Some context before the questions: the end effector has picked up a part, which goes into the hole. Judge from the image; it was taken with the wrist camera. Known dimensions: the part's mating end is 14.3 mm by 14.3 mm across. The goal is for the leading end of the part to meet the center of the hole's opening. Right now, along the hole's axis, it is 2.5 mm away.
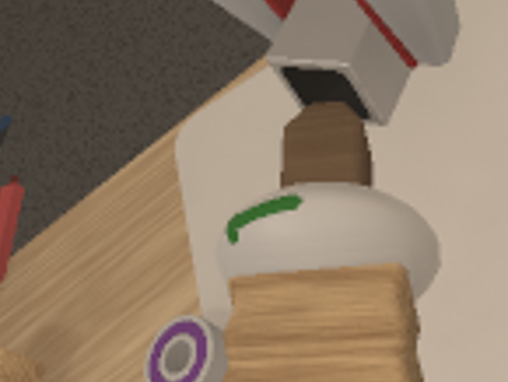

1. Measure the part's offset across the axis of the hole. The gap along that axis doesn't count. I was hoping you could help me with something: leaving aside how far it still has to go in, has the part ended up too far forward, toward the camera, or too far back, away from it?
back
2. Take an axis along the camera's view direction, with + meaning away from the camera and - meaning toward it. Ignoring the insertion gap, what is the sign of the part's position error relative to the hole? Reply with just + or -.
+
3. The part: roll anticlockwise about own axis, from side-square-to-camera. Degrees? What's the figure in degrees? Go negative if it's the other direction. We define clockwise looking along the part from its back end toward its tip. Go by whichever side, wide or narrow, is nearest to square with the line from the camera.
10.7
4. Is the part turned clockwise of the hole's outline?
Yes.
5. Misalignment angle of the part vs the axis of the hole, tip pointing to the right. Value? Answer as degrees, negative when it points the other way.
-19.1
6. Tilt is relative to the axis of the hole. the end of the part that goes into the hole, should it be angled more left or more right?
right
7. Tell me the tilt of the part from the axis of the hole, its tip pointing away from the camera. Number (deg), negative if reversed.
16.1
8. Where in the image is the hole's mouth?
[325, 93]
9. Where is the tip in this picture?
[328, 115]
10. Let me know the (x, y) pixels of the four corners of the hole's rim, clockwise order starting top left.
[276, 65], [343, 70], [374, 120], [309, 113]
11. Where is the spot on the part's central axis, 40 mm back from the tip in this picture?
[326, 312]
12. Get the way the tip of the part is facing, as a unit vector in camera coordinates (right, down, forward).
[0.03, -0.74, 0.67]
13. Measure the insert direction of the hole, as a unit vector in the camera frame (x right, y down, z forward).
[0.41, -0.78, 0.47]
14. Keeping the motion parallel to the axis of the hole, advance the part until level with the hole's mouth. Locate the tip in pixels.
[334, 104]
